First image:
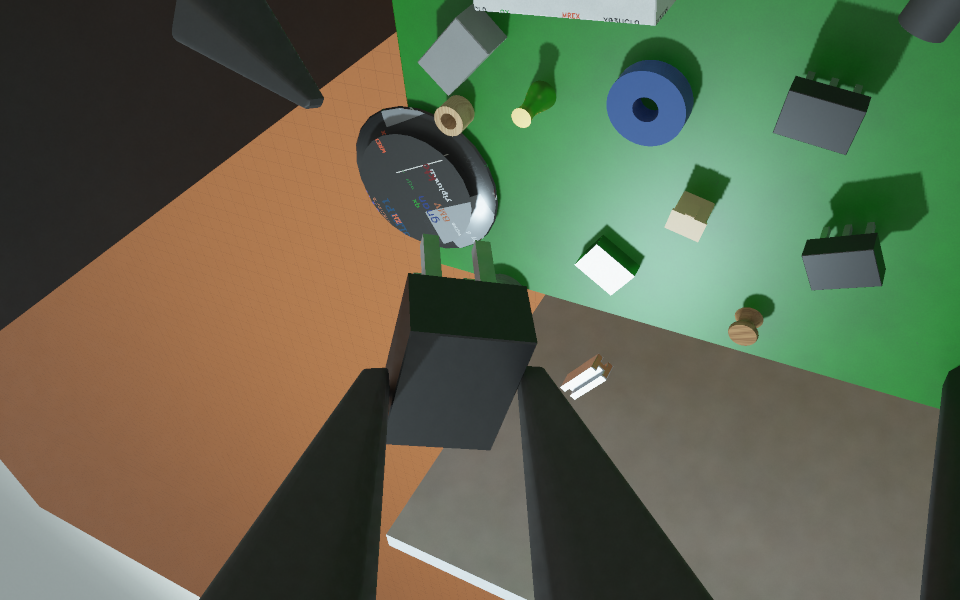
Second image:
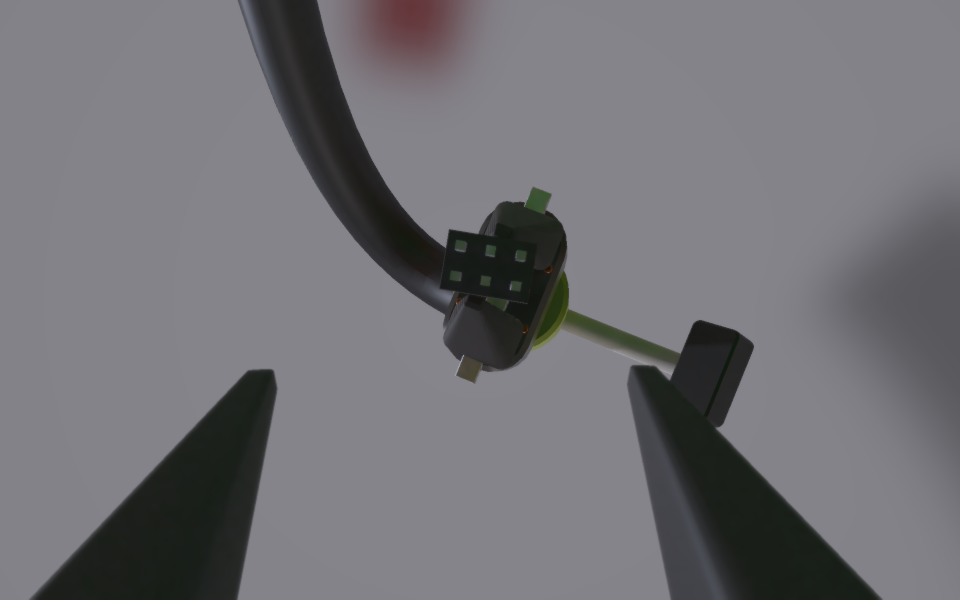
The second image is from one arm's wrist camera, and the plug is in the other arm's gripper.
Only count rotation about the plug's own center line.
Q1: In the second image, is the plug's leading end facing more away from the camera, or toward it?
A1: Toward
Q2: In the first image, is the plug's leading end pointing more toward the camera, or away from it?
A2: Away
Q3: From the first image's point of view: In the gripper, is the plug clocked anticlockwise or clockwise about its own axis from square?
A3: Clockwise
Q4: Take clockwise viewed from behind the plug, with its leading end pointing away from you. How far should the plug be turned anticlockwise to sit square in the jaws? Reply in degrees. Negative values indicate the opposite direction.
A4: 13
